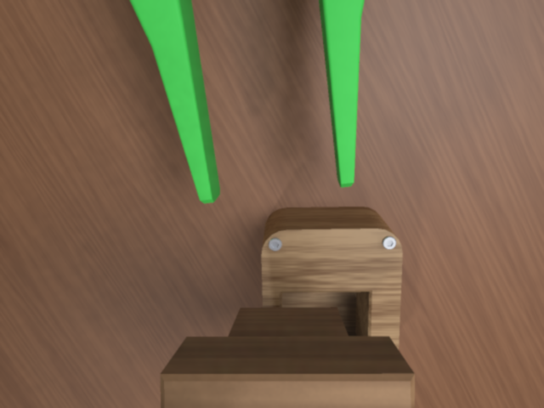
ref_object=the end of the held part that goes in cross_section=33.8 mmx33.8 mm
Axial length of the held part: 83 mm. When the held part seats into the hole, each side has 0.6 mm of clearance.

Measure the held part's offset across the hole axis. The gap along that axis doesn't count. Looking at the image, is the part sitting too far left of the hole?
Yes
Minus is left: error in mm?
-14.4 mm
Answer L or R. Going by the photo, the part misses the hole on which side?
L
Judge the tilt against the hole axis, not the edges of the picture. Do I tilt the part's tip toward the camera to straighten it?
Yes.
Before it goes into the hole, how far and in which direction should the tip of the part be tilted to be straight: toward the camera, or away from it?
12° toward the camera
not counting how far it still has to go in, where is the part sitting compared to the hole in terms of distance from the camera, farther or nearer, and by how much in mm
nearer, 6.9 mm
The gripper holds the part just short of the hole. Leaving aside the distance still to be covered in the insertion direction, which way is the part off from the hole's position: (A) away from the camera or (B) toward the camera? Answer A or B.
B
